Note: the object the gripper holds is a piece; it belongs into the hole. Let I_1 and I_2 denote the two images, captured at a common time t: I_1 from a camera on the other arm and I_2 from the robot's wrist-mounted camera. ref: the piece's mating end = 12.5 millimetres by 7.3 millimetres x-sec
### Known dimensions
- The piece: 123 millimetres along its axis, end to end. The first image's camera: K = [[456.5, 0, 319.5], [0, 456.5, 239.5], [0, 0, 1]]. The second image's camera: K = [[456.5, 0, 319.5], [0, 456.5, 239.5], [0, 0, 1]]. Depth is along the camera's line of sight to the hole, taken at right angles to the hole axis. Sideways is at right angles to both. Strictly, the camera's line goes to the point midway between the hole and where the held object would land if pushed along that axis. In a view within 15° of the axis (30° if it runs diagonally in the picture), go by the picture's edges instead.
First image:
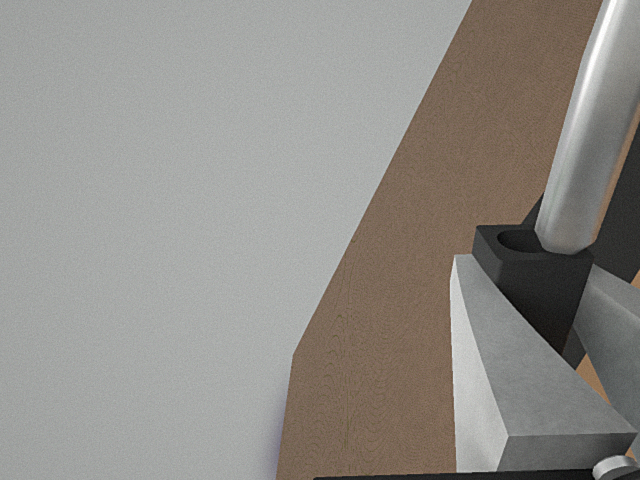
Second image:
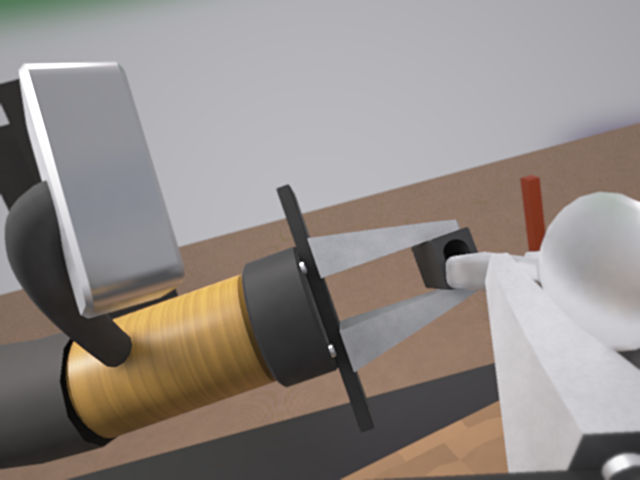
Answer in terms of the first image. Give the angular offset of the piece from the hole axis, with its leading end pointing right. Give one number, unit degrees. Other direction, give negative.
-1
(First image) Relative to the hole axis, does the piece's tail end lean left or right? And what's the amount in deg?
right, 1°
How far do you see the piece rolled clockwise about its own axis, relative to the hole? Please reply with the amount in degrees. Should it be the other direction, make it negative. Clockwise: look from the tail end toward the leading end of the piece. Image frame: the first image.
17
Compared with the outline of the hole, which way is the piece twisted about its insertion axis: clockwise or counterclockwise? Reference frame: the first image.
It's twisted clockwise.
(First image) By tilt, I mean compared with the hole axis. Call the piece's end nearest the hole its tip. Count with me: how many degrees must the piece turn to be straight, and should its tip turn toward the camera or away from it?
2 degrees, toward the camera.
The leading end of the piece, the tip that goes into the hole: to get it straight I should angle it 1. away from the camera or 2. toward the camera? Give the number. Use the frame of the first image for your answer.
2
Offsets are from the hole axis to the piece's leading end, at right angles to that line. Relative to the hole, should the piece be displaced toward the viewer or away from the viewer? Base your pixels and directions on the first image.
Away from the viewer
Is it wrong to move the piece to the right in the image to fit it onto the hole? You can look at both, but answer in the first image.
Yes
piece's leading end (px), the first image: [559, 248]
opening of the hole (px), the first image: [532, 240]
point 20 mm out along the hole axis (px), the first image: [552, 160]
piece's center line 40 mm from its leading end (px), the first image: [619, 64]
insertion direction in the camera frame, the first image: [0.01, 0.87, 0.50]
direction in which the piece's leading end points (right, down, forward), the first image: [0.01, 0.84, 0.54]
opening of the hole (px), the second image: [458, 258]
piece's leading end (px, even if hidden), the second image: [453, 272]
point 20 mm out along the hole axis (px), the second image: [475, 255]
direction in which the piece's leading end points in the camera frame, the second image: [0.04, 0.07, 1.00]
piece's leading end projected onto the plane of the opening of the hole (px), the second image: [452, 272]
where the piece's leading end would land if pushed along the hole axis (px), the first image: [559, 249]
